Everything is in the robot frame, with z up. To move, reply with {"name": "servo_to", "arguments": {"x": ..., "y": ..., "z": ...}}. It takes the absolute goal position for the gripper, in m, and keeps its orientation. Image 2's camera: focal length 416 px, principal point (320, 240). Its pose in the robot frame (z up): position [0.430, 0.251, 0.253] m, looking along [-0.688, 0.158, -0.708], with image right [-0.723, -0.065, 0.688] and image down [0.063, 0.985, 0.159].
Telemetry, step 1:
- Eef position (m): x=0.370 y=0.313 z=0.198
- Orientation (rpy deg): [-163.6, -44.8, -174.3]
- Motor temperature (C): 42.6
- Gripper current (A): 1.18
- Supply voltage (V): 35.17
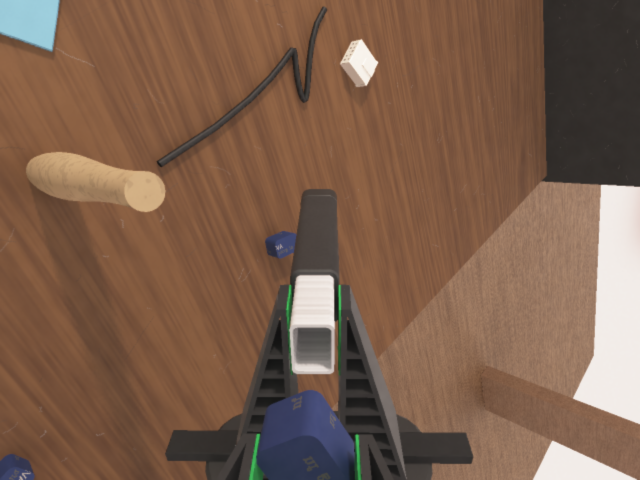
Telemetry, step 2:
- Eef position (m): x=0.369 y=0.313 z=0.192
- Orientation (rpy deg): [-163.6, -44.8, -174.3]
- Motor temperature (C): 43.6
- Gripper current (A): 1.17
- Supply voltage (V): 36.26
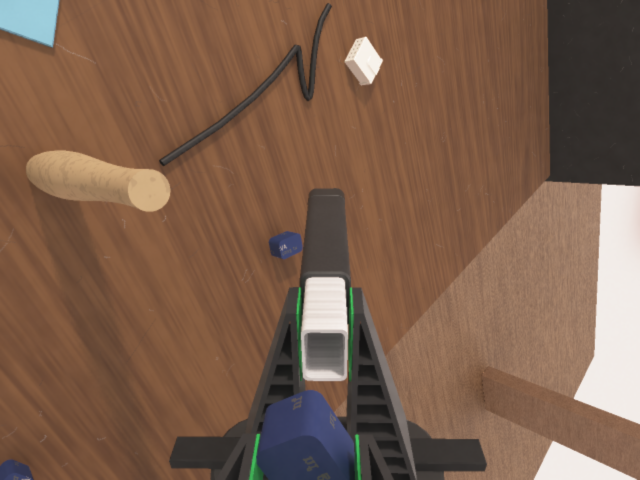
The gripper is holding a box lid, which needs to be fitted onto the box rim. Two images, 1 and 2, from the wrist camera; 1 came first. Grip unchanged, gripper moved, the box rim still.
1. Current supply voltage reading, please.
36.26 V
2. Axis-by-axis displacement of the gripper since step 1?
x=-0.001 y=0.000 z=-0.006
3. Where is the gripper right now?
x=0.369 y=0.313 z=0.192
